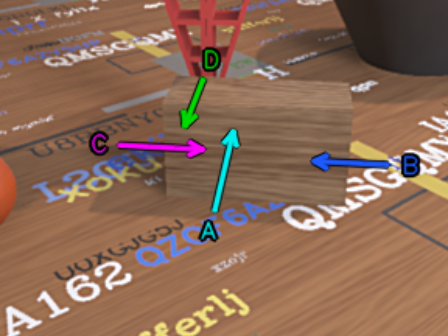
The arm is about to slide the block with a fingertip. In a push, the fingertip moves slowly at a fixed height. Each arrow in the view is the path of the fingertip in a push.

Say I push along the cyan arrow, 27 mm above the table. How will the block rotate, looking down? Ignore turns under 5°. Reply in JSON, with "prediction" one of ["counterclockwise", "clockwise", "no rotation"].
{"prediction": "clockwise"}
